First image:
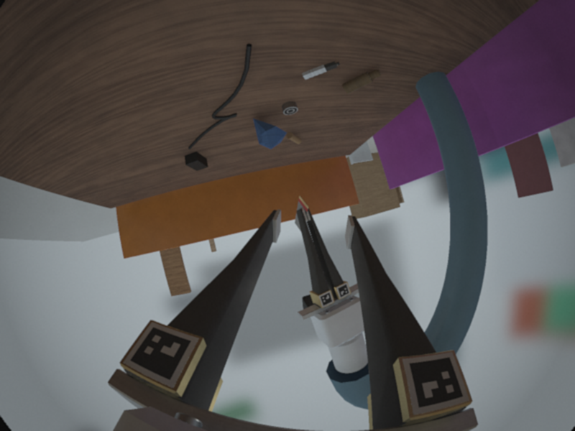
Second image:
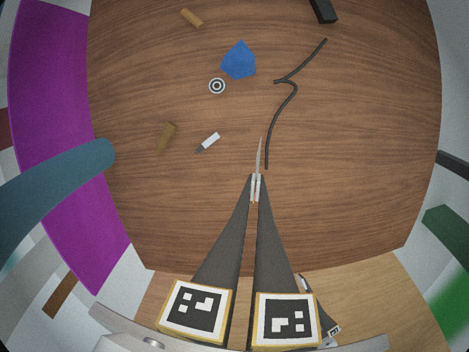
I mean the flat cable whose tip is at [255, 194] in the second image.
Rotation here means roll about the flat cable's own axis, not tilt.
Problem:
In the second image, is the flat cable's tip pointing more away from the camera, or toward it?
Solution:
Away

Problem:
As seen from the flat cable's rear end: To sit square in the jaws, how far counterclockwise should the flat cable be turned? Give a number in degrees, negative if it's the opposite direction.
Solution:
+6

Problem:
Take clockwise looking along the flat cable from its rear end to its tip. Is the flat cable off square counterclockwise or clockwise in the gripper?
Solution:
Clockwise

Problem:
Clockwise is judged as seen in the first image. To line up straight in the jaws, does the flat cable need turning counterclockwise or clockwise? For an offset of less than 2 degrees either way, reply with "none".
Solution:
Clockwise

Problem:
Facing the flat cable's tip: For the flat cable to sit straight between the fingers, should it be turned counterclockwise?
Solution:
No
